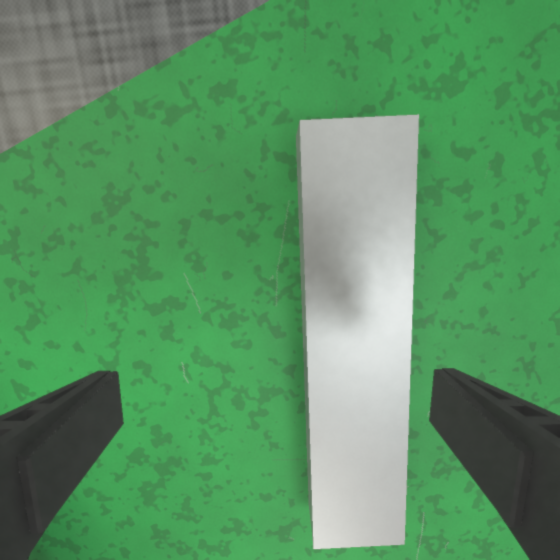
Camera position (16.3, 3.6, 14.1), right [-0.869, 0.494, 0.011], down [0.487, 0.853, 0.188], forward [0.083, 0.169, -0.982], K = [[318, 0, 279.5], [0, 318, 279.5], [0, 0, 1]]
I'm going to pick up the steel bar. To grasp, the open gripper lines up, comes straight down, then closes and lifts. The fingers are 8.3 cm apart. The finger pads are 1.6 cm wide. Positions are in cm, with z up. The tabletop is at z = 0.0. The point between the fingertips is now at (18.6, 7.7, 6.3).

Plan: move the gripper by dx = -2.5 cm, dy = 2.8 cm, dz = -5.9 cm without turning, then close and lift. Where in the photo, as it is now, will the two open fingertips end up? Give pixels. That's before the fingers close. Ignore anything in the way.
(264, 349) and (444, 348)

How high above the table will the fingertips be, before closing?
0.4 cm

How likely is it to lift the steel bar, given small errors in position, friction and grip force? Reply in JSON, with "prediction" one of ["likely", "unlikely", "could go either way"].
{"prediction": "likely"}

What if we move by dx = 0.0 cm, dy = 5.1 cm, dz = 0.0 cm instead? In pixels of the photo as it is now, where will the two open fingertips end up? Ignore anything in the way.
(222, 534) and (501, 530)

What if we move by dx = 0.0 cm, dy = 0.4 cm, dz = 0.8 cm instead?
(116, 430) and (454, 427)

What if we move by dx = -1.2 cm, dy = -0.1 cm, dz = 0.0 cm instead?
(155, 373) and (468, 371)

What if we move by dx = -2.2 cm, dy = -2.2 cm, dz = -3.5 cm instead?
(184, 267) and (414, 266)

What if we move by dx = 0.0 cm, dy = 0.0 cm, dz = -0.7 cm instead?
(134, 383) and (418, 381)

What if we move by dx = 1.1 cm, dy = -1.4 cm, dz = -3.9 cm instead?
(125, 324) and (341, 322)
